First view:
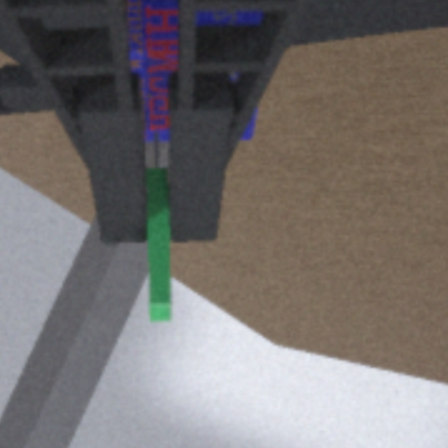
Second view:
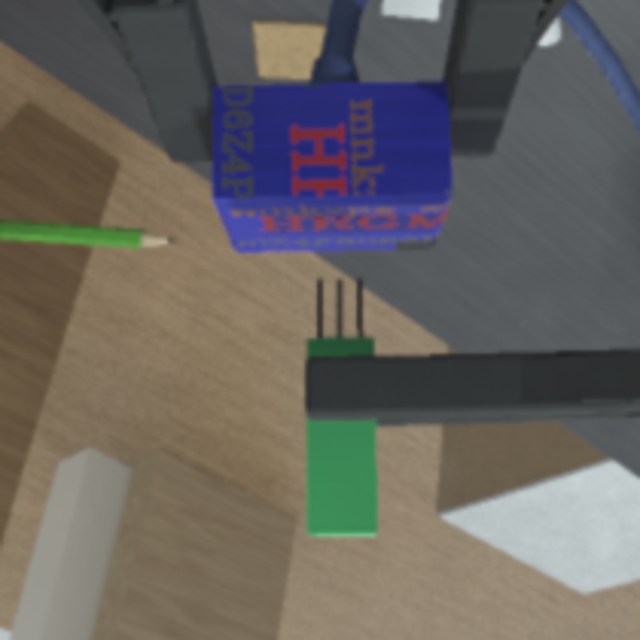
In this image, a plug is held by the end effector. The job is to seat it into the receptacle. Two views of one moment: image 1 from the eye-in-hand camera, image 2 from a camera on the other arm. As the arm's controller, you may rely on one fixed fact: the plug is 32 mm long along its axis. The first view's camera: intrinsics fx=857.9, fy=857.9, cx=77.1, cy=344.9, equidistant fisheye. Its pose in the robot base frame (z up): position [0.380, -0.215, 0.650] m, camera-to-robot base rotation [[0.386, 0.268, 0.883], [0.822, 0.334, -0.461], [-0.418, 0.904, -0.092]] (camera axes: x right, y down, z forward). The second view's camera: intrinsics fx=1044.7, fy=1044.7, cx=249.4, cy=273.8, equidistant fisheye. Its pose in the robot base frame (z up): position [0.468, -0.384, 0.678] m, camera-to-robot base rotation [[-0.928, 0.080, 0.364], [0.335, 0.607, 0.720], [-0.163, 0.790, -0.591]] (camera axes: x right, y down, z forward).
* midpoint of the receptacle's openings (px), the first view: [155, 101]
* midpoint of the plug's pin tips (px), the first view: [156, 139]
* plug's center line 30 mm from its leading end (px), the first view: [160, 300]
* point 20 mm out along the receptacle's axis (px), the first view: [158, 199]
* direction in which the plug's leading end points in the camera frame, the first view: [0.02, -0.96, 0.28]
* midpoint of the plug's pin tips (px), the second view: [339, 279]
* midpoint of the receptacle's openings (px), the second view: [338, 217]
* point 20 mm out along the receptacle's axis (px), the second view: [340, 371]
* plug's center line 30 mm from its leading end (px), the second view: [342, 516]
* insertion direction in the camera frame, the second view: [0.00, -0.98, 0.21]
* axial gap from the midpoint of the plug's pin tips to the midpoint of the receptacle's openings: 8 mm
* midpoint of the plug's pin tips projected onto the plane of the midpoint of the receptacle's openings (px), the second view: [338, 217]
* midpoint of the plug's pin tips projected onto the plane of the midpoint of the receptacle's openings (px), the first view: [155, 101]
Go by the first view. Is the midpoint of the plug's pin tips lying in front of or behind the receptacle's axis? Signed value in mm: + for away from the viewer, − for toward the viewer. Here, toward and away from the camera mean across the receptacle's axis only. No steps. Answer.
0
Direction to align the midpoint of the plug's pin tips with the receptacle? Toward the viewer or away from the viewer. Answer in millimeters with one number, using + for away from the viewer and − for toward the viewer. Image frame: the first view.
0
